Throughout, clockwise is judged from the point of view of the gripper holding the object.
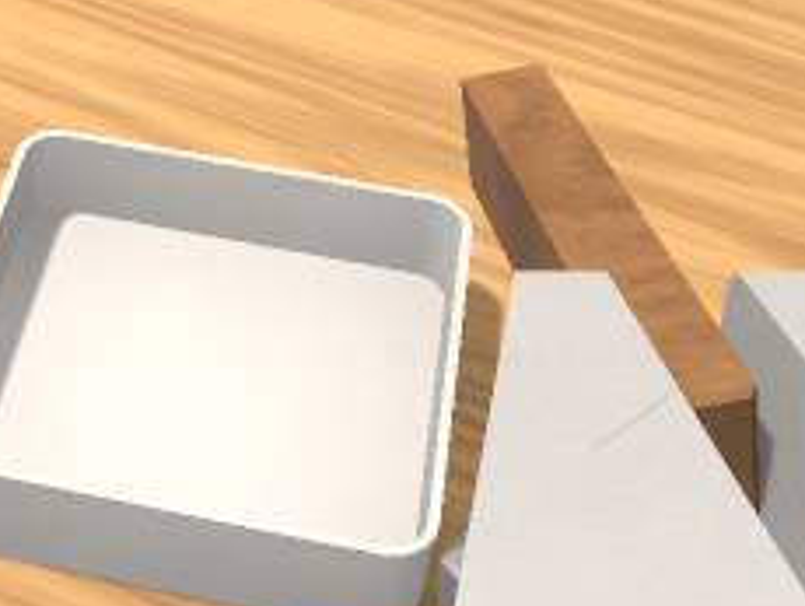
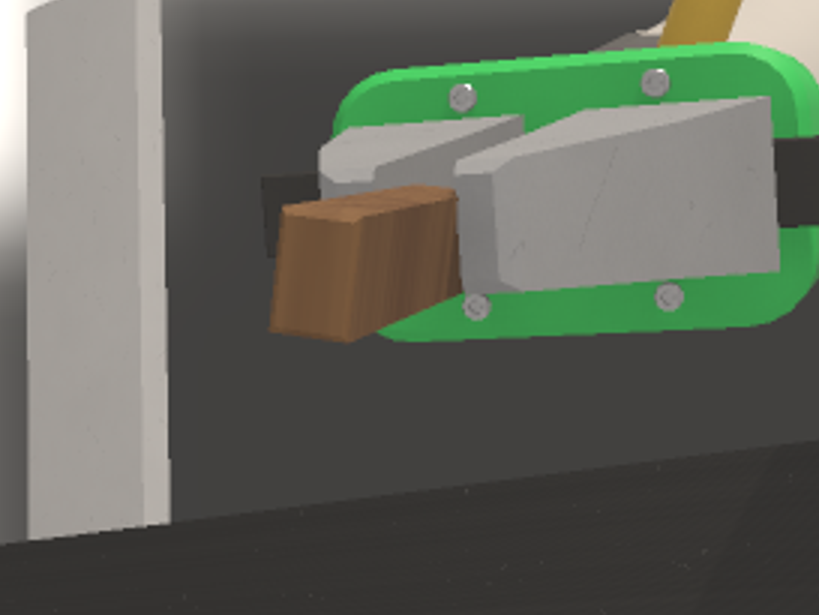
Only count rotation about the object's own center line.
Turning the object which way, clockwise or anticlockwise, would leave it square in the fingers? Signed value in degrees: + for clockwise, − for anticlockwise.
11
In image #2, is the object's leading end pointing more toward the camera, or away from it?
Toward
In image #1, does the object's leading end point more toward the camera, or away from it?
Away
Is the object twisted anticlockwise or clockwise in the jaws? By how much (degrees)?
11 degrees anticlockwise
